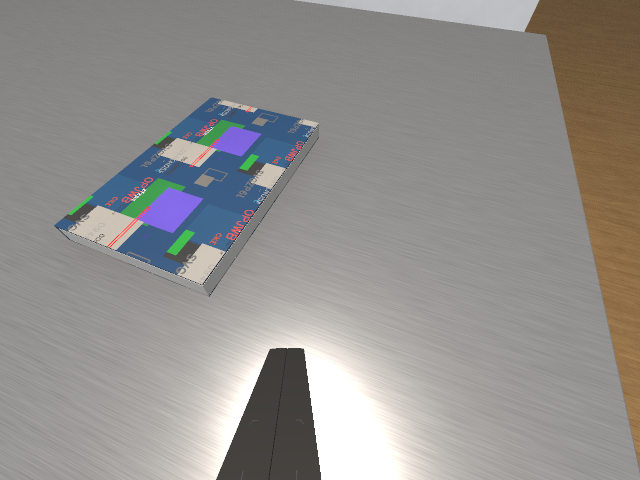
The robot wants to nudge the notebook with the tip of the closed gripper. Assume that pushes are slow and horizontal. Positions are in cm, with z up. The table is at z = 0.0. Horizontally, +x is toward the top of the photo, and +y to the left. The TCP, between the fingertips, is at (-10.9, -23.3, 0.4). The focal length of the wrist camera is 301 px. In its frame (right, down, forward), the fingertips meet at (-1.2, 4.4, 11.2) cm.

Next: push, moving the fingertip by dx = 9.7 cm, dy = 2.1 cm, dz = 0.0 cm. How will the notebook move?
It slides, and turns counterclockwise by about 10° (seen from above).

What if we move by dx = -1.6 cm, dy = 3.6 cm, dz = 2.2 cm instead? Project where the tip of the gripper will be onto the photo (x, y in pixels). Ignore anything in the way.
(148, 395)

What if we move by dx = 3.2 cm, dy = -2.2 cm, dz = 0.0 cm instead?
(343, 282)

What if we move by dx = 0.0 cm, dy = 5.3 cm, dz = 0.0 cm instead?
(144, 357)
